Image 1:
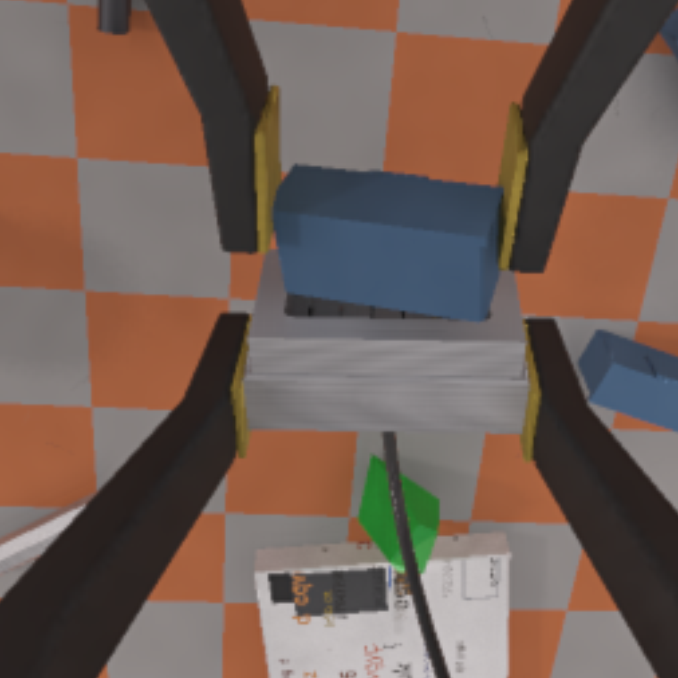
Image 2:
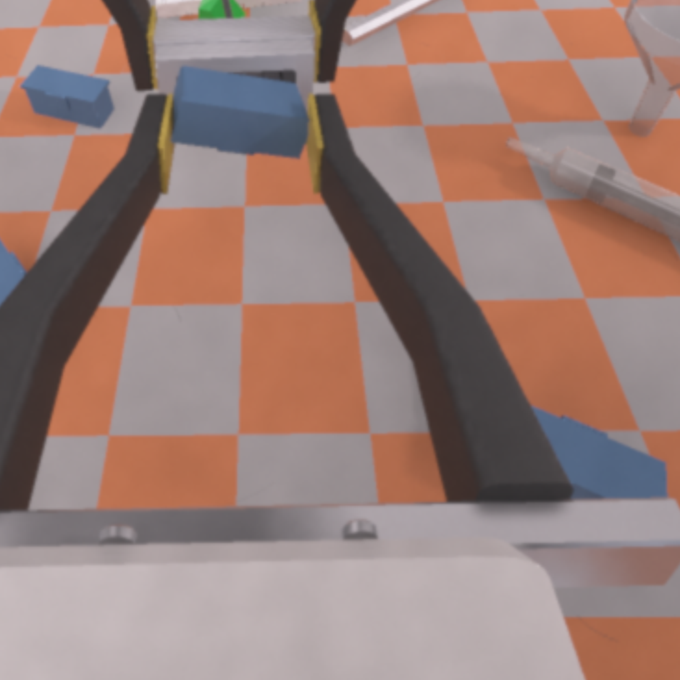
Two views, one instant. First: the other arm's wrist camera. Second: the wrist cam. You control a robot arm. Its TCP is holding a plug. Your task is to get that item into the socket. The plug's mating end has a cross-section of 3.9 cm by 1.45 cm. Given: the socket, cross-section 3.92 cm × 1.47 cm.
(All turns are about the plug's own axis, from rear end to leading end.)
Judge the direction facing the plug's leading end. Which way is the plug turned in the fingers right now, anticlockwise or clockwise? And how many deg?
Anticlockwise, 16°
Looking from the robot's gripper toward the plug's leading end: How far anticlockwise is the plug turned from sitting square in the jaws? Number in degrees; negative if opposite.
-16
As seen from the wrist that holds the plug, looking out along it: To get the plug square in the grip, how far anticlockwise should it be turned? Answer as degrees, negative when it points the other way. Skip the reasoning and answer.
16
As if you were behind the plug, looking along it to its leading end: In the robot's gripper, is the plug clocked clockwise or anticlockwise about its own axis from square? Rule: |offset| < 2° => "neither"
Clockwise
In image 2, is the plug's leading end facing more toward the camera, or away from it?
Away
